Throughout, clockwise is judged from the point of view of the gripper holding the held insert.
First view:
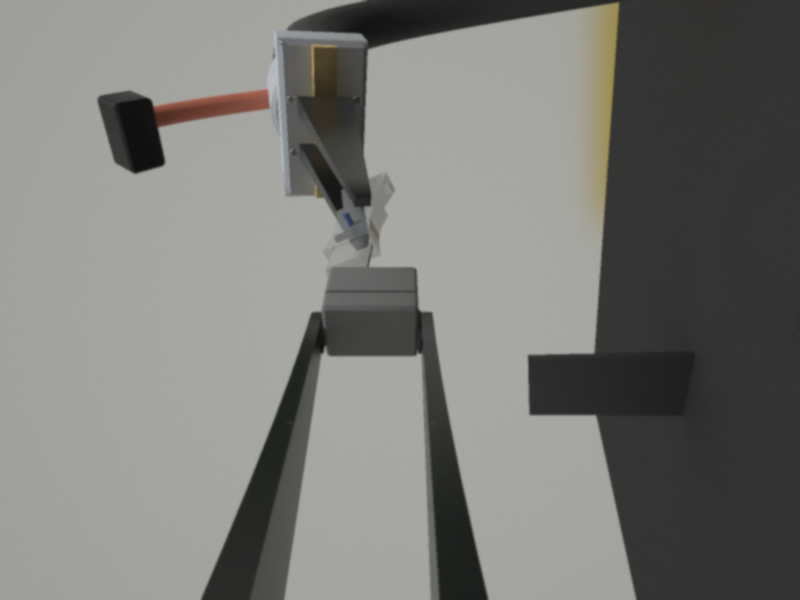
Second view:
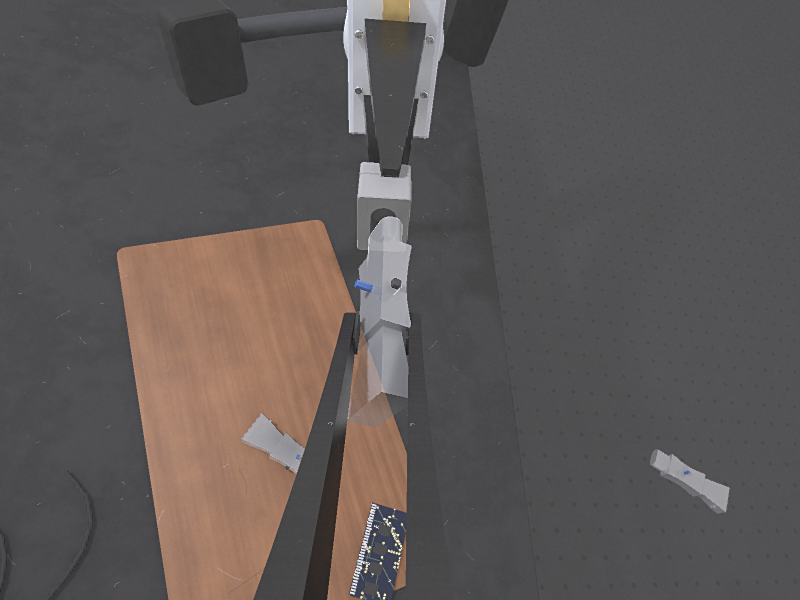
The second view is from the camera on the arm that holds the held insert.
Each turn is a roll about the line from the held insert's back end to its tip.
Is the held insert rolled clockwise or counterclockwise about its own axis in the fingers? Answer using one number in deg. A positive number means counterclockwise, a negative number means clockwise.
-29.7

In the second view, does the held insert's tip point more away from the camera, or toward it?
Away

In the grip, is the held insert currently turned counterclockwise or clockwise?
Clockwise
